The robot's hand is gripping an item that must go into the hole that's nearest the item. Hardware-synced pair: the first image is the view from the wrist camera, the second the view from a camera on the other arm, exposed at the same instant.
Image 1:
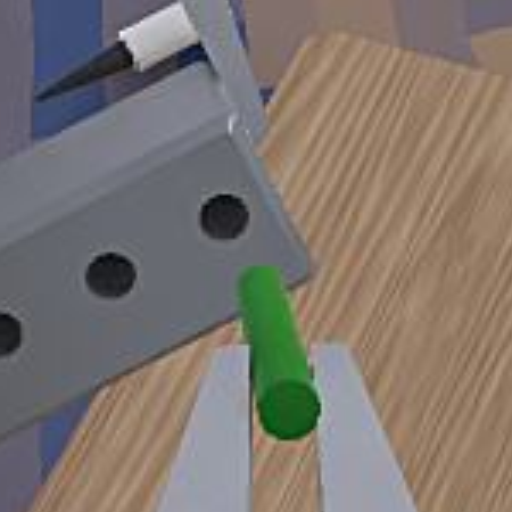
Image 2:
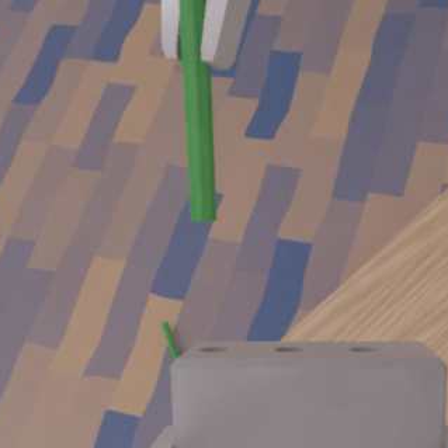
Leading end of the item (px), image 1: (260, 288)
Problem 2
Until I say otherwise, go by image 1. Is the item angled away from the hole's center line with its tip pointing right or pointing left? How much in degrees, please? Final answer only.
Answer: 2° right
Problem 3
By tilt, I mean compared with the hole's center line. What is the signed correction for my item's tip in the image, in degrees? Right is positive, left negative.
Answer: -2°
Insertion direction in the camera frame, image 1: [-0.20, -0.36, 0.91]
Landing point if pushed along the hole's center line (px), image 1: (225, 201)
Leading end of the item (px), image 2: (204, 219)
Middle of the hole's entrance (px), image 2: (214, 349)
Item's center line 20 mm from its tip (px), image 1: (273, 344)
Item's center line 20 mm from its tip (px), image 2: (198, 98)
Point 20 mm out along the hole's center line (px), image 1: (252, 290)
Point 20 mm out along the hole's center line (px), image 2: (211, 241)
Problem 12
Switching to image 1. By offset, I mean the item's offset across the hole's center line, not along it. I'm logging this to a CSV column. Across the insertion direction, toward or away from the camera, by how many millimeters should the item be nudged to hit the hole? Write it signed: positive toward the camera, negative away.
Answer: -1.7
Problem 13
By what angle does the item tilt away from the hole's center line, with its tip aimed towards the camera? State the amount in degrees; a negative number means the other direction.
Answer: -12
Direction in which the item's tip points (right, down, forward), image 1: [-0.09, -0.19, 0.98]
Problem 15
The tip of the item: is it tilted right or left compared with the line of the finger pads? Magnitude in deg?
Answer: 3° left
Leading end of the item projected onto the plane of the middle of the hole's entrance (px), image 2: (208, 351)
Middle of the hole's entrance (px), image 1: (224, 217)
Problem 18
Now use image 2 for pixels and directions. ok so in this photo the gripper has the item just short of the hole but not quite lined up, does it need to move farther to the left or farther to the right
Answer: farther to the right
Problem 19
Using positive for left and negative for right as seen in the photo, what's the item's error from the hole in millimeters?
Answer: +1.2 mm
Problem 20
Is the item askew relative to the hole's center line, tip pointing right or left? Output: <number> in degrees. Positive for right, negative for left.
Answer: +1
